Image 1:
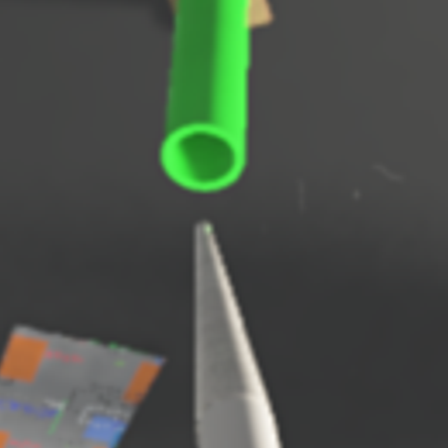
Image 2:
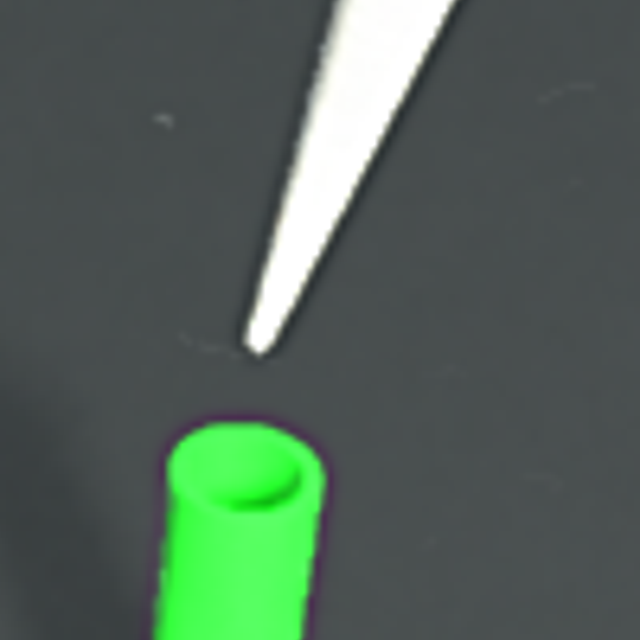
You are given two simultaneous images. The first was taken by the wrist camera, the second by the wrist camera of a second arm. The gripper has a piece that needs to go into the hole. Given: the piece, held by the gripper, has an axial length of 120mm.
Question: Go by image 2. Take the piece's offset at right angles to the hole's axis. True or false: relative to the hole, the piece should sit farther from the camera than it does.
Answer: True
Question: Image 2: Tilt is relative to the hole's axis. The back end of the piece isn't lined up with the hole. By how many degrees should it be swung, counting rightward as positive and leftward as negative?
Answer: -11°
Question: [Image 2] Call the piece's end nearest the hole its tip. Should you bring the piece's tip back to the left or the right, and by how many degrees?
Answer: The right, 11°
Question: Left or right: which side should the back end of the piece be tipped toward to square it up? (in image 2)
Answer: Left
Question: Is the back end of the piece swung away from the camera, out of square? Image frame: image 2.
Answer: No
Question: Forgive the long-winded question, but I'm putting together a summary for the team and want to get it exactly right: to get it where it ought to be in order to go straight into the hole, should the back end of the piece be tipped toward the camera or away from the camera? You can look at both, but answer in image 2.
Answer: Away
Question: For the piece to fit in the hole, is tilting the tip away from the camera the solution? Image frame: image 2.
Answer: No
